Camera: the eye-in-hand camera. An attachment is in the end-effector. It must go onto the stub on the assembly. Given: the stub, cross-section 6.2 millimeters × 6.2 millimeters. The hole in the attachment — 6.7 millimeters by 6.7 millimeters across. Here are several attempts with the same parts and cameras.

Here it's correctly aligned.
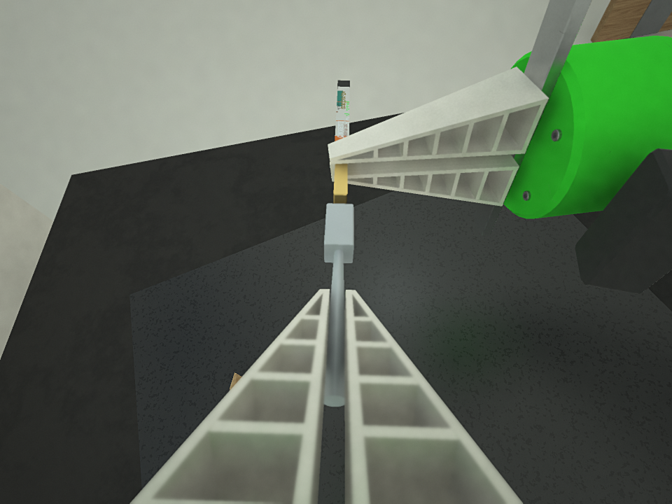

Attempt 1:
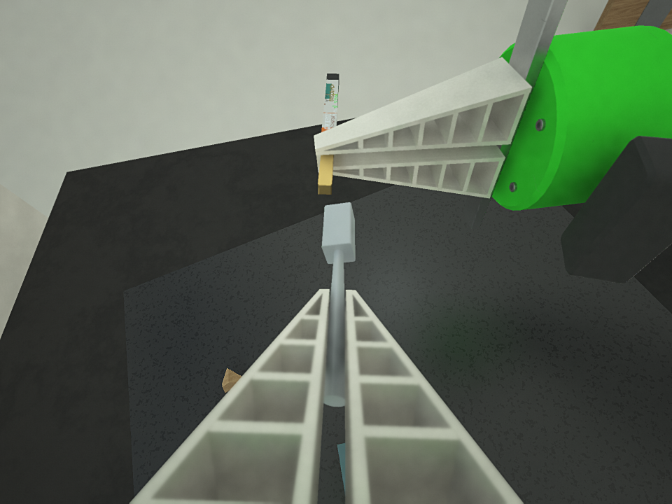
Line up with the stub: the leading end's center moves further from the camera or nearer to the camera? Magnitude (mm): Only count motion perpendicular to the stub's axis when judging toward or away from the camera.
Nearer, 2.6 mm

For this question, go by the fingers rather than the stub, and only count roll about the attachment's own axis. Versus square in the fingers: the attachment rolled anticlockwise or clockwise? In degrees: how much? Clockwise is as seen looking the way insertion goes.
Anticlockwise, 12°

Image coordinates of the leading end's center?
[340, 213]

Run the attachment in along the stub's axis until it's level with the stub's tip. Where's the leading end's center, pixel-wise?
[340, 195]

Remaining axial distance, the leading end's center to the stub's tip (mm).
11.7 mm

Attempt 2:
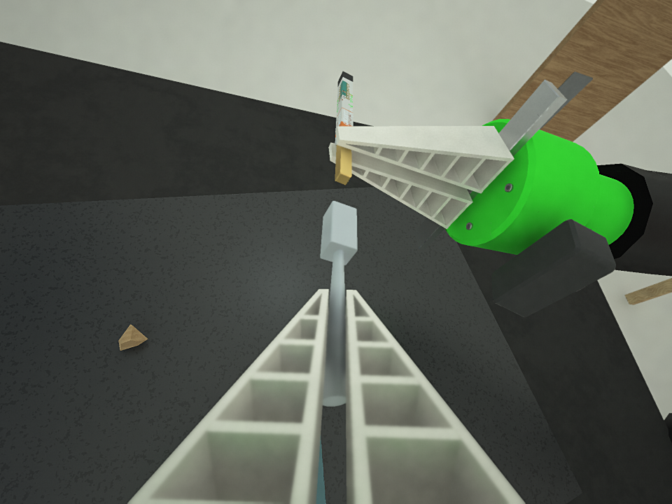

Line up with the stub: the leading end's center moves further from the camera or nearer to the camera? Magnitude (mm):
Further, 2.8 mm

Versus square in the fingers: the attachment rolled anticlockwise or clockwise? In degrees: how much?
Clockwise, 23°

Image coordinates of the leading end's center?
[339, 213]

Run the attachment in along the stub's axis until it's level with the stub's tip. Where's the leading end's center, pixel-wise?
[340, 174]

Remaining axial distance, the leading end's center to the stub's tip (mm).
26.6 mm

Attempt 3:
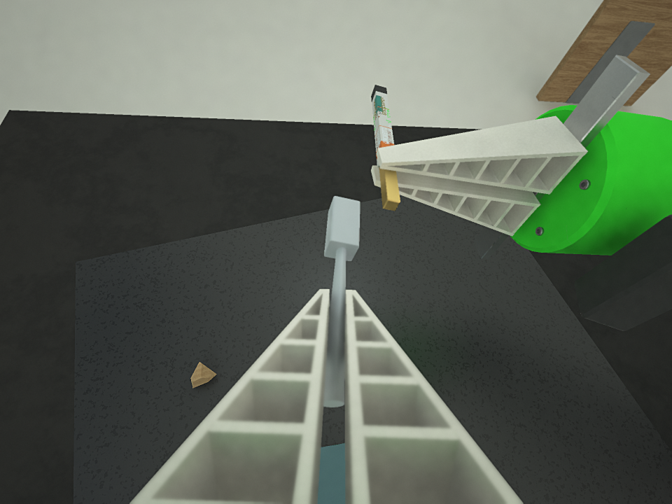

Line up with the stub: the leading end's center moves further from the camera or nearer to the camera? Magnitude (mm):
Further, 9.1 mm

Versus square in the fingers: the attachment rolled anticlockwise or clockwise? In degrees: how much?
Clockwise, 13°

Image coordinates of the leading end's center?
[343, 207]

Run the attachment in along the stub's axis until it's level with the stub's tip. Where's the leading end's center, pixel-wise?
[344, 193]

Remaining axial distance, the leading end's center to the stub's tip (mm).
8.6 mm

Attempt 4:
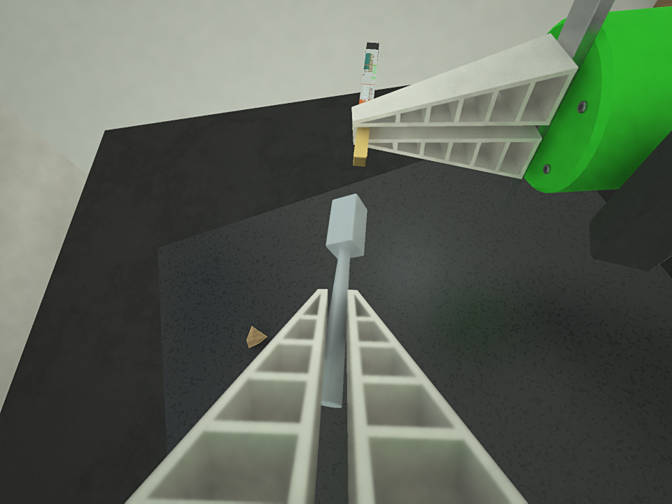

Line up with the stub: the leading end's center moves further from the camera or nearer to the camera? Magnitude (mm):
Further, 0.2 mm

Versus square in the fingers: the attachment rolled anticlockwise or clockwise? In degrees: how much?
Anticlockwise, 29°

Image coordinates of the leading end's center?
[349, 204]

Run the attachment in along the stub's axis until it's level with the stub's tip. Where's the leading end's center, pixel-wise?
[355, 160]

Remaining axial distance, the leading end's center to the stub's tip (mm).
27.8 mm

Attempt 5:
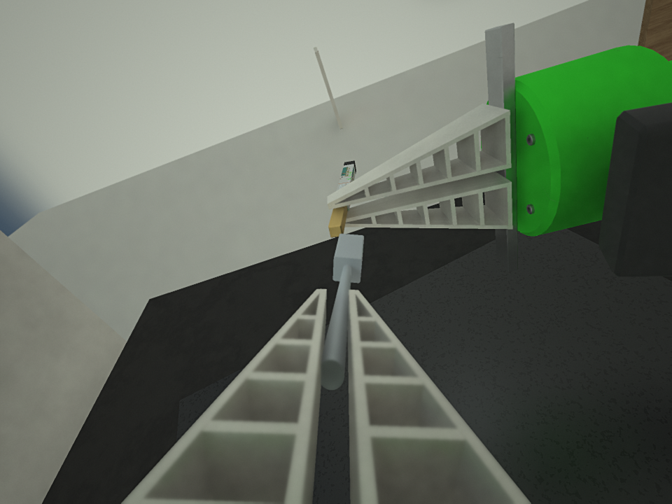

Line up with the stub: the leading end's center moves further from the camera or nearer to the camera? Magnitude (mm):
Nearer, 2.4 mm

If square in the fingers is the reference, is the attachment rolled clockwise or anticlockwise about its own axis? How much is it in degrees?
Clockwise, 1°

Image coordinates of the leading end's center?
[351, 245]

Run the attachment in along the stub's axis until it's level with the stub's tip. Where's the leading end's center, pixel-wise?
[351, 239]

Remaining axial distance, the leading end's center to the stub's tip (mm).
6.2 mm

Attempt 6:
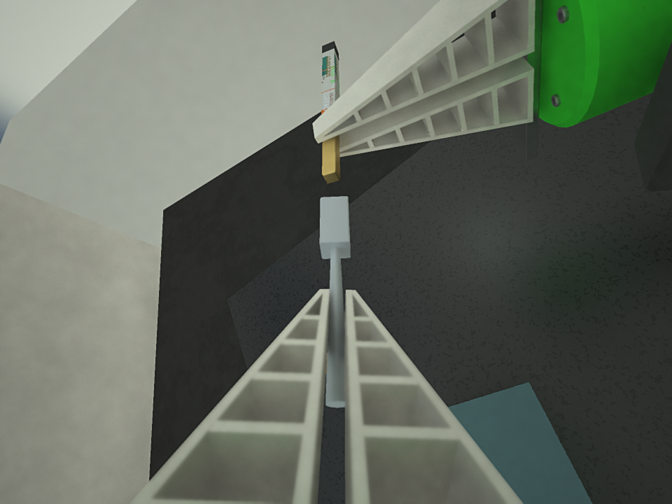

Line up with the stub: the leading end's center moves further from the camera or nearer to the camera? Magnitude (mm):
Nearer, 3.6 mm

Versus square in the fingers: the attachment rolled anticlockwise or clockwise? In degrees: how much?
Anticlockwise, 3°

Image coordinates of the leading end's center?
[334, 205]

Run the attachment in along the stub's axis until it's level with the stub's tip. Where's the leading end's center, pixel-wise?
[334, 183]

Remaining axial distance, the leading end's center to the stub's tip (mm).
12.6 mm

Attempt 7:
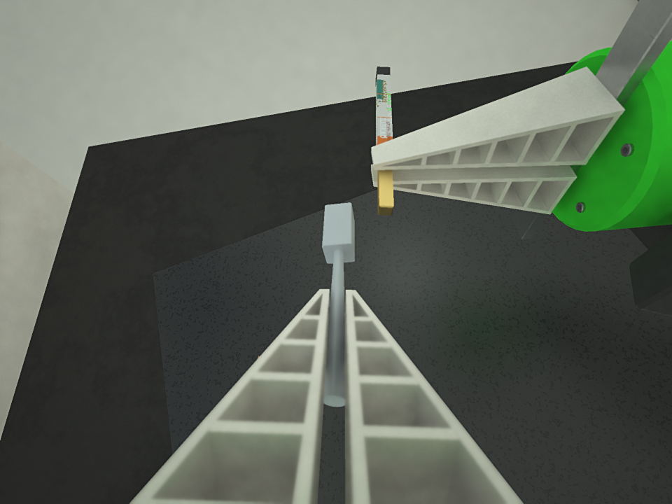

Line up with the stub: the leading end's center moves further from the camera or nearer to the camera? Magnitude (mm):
Nearer, 0.6 mm

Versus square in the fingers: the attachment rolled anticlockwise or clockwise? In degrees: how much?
Anticlockwise, 10°

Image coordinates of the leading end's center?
[340, 213]

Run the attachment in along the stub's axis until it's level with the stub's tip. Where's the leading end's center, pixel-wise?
[340, 211]

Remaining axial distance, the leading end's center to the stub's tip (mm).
0.9 mm
